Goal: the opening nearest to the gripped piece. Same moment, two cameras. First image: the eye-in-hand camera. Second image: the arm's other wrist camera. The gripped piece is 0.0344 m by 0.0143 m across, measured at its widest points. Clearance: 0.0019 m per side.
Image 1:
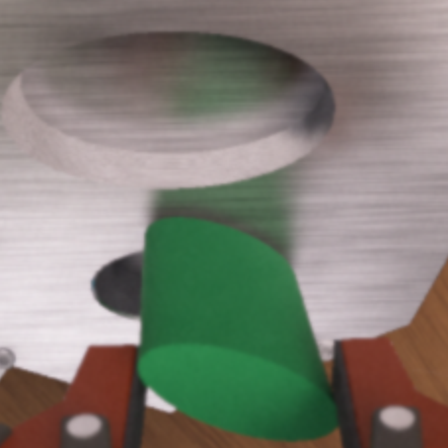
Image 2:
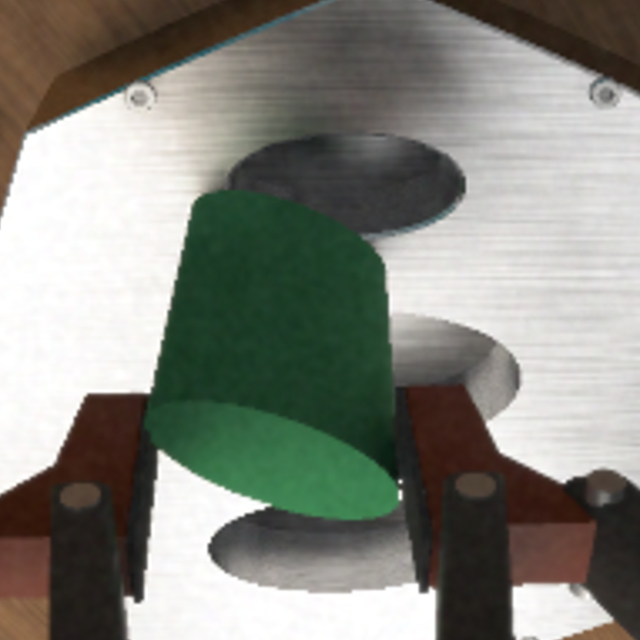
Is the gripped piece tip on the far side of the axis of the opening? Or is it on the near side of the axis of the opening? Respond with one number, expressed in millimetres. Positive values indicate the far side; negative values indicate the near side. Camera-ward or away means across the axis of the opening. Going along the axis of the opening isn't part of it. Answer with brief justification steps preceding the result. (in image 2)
Image 2: leading end at (290, 242), opening at (346, 187)
Image 1: leading end at (221, 259), opening at (180, 286)
Let g be the gap along the axis, d the offset away from image 2's camera, and s the offset to the right in image 2
s ≈ -10.1 mm
In image 2 it looks 7.2 mm out along the axis: 0.39 g + 0.92 d + 0.06 s = 7.2
In image 1 it looks -6.6 mm out along the axis: 0.49 g - 0.85 d + 0.2 s = -6.6
Solving: g = 3.1 mm, d = 7.2 mm
Final answer: 7.2
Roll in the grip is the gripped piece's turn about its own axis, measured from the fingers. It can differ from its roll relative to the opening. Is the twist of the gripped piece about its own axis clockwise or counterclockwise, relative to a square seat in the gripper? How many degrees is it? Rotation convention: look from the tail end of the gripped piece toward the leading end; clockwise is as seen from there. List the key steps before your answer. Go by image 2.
Across its leading end, its midline runs from (194, 204) to (382, 278)
Square in the fingers, that would run from (188, 242) to (392, 243)
So it's rolled about 25° clockwise
Final answer: 25° clockwise
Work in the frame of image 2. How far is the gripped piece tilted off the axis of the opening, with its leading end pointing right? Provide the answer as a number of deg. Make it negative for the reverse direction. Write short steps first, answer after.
Leading end at (290, 242)
50 mm back along its center line: (276, 434)
If it were straight, that would be at (300, 409)
The difference has a component of 26.8 px left
At about 7.86 px/mm, that's 26.8 / 7.86 = 3.4 mm
Its tail end leans asin(3.4 / 50) = 4° that way, so its leading end points right
Final answer: 4
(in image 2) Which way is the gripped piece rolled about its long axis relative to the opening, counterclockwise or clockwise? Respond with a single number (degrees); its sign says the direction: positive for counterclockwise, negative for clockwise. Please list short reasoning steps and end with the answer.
Across its leading end, its midline runs from (194, 204) to (382, 278)
Matched to the opening, that would run from (188, 242) to (392, 243)
So it's rolled about 25° clockwise
Final answer: -25
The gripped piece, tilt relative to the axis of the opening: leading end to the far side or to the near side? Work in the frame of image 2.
near side
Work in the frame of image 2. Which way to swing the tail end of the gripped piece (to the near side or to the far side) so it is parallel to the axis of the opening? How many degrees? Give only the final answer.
4° to the near side
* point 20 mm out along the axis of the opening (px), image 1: (176, 335)
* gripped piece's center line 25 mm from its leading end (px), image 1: (229, 310)
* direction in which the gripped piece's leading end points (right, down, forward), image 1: [-0.07, -0.52, 0.85]
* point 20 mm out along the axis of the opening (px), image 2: (355, 238)
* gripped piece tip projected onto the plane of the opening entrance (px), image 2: (289, 233)
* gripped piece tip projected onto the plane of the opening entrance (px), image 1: (221, 252)
